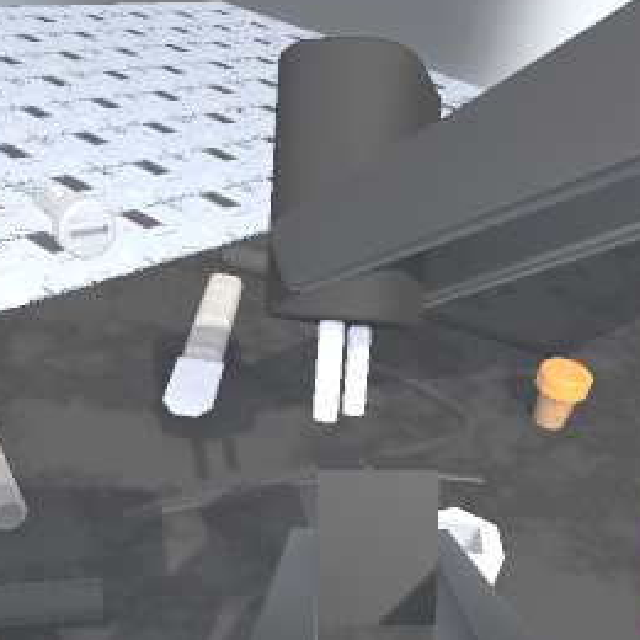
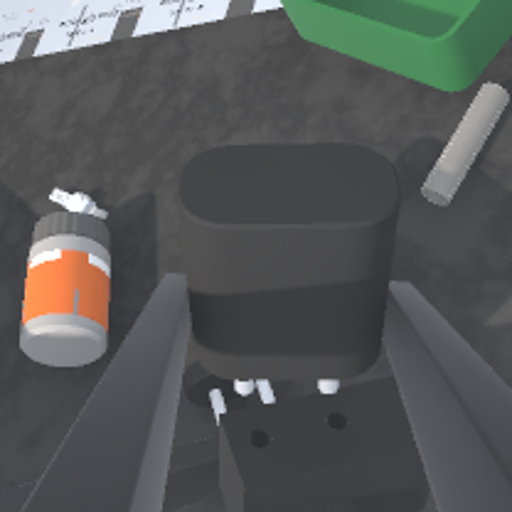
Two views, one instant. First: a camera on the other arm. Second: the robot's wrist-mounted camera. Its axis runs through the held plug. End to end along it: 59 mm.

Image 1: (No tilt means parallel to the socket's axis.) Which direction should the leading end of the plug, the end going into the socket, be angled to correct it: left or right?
right

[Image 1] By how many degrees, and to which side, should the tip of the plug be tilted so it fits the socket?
4° to the right

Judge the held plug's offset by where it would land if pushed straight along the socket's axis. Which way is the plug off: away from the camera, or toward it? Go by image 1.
toward

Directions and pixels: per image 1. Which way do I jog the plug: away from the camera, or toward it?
away

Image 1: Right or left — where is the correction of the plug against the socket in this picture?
Right

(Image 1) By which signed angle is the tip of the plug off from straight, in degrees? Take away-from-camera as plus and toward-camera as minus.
+4°

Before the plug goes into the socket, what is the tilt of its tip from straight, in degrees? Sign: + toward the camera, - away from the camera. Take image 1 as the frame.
-4°

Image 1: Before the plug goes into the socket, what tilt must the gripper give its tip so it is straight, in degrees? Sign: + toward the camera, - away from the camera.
+4°
